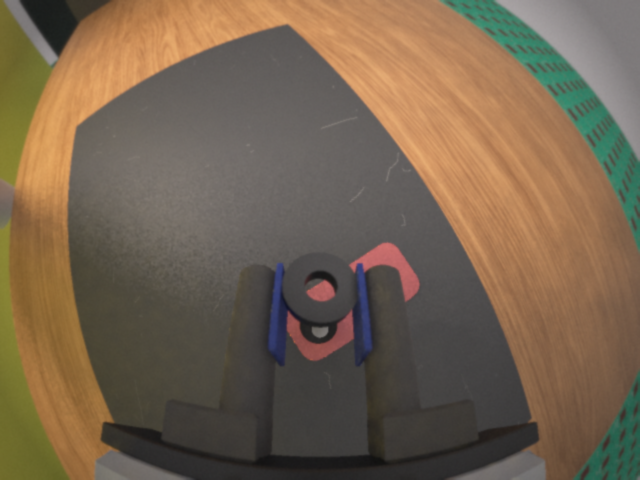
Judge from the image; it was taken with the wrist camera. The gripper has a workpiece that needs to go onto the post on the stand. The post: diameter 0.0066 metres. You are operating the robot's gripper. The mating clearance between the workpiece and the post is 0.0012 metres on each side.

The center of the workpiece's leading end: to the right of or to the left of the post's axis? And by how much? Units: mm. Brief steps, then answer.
Leading end at (318, 293), post at (319, 329)
Gap along the axis ≈ 32.0 mm
Pushed straight on, it lands at (317, 299)
Its miss has a component of 2.5 px to the left
Scale that way ≈ 2.49 px/mm
Offset = 2.5 / 2.49 = 1.0 mm
Answer: Left, 1.0 mm

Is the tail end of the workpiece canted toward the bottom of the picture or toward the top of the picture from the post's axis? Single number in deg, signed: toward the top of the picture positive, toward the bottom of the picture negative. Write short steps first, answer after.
Leading end at (318, 293)
10 mm back along its center line: (323, 277)
If it were straight, that would be at (319, 290)
The difference has a component of 12.5 px toward the top of the picture
At about 4.02 px/mm, that's 12.5 / 4.02 = 3.1 mm
Its tail end leans asin(3.1 / 10) = 18° that way, so its leading end points toward the bottom of the picture
Answer: 18

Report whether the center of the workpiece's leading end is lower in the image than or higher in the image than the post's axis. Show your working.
Leading end at (318, 293), post at (319, 329)
Gap along the axis ≈ 32.0 mm
Pushed straight on, it lands at (317, 299)
Its miss has a component of 30.2 px toward the top of the picture
Scale that way ≈ 2.45 px/mm
Offset = 30.2 / 2.45 = 12.3 mm
Answer: Higher
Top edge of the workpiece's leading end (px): (317, 261)
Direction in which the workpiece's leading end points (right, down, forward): [-0.12, 0.56, 0.82]
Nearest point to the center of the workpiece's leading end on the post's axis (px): (322, 336)
